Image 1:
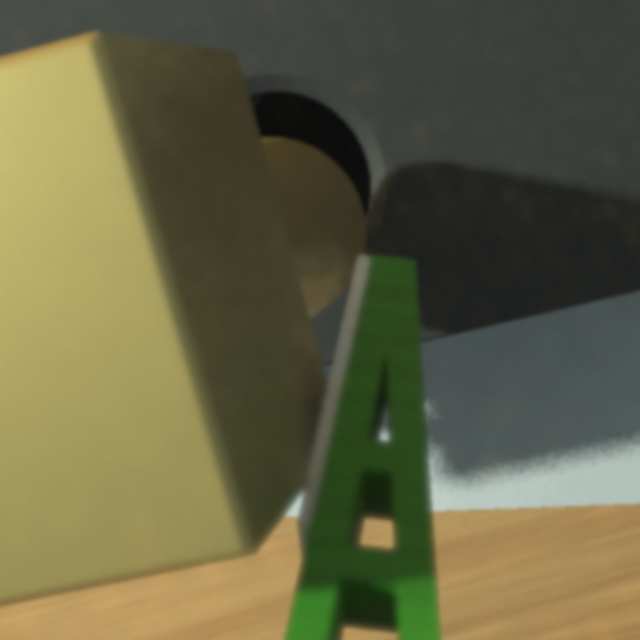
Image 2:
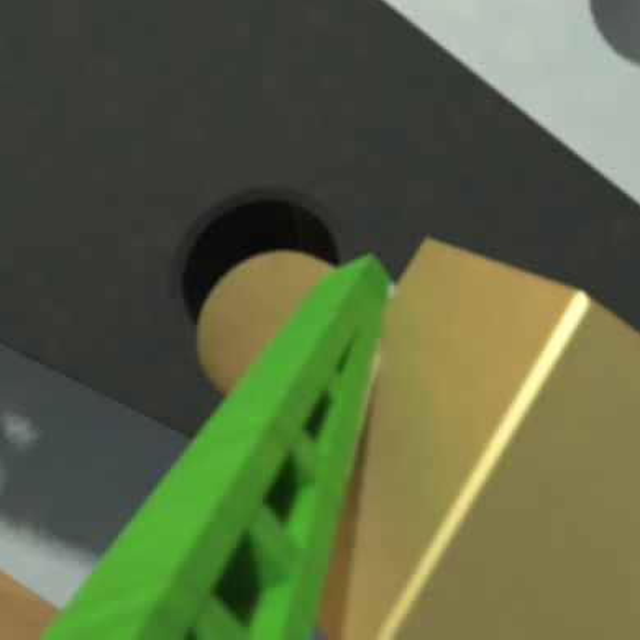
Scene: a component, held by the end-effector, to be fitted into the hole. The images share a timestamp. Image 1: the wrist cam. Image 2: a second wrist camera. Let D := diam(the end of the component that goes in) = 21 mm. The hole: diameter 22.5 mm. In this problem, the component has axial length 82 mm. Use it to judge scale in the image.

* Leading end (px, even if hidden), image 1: [281, 228]
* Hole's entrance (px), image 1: [281, 184]
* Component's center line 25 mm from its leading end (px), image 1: [220, 252]
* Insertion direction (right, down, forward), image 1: [0.06, -0.34, 0.94]
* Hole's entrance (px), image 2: [266, 278]
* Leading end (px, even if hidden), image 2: [273, 327]
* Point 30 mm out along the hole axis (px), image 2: [333, 342]
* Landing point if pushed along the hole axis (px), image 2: [254, 306]
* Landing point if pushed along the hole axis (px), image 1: [297, 214]
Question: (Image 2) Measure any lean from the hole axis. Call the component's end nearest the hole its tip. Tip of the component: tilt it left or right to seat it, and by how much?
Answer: Right by 3°
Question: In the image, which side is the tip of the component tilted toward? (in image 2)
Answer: Left
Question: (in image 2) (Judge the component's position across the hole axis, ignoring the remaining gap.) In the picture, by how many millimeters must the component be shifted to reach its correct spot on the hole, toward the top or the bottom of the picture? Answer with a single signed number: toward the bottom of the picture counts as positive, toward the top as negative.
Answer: -3.8 mm
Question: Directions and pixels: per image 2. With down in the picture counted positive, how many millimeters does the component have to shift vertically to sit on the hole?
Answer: -3.8 mm
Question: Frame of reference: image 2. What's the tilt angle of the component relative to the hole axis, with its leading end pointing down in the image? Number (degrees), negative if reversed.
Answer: +4
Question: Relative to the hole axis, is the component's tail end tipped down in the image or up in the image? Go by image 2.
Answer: Up
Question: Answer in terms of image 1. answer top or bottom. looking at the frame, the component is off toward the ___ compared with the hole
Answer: bottom
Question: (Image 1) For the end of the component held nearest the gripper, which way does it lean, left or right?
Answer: left
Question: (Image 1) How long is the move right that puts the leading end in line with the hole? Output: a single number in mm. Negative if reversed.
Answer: -1.9
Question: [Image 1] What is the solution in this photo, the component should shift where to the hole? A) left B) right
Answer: A
